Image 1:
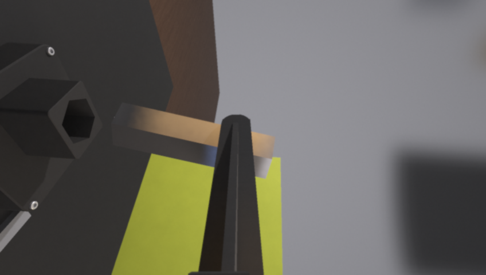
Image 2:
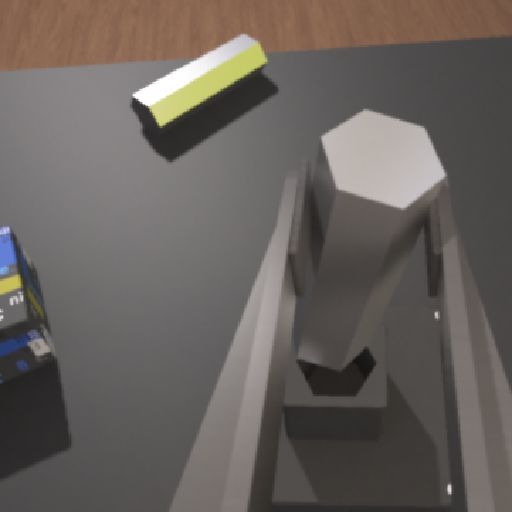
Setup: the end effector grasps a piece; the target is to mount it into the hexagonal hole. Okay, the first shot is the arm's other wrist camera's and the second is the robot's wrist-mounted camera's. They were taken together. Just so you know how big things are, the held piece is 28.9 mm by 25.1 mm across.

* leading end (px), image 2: [329, 329]
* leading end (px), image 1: [123, 124]
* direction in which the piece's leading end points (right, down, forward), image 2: [-0.20, 0.62, 0.76]
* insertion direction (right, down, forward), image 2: [-0.06, 0.68, 0.73]
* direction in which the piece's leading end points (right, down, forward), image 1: [-0.98, -0.22, -0.02]
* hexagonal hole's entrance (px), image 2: [336, 362]

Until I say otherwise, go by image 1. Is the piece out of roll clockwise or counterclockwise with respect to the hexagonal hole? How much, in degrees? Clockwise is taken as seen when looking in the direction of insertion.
clockwise, 12°

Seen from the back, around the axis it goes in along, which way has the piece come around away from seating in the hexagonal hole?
Clockwise
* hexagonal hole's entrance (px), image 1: [79, 120]

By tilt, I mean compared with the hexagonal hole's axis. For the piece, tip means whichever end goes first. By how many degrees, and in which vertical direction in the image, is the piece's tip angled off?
9° up

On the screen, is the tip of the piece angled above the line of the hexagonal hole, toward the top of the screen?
Yes

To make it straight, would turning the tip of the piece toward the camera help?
No

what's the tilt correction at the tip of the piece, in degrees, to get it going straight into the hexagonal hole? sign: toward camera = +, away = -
-2°
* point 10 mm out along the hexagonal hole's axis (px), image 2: [336, 349]
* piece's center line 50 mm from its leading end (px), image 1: [204, 142]

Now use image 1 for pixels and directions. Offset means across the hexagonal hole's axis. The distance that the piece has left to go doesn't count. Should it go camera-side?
No.
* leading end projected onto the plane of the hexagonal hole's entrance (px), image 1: [75, 120]
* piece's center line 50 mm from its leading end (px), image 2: [353, 251]
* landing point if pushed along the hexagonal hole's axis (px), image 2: [329, 370]

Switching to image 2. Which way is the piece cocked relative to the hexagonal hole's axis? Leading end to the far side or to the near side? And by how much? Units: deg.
far side, 5°

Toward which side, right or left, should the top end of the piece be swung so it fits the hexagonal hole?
left
